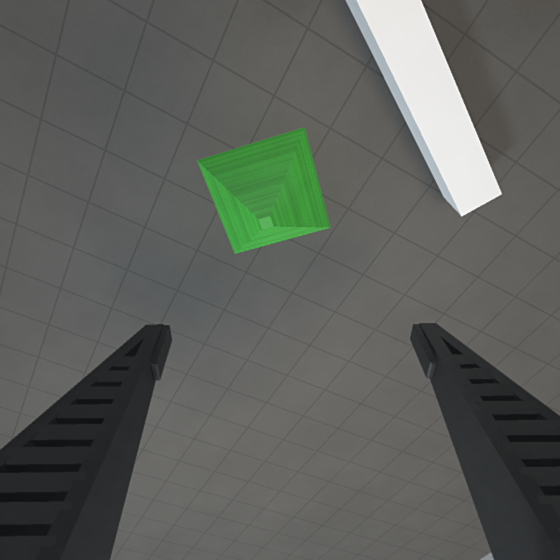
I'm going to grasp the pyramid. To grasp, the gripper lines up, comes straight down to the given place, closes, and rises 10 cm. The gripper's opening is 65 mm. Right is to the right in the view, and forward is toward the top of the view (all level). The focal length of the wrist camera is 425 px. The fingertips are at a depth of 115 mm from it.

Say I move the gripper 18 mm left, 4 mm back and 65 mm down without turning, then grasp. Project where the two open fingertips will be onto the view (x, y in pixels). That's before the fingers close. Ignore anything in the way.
(158, 237) and (320, 236)

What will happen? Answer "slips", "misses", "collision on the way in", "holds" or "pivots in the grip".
misses
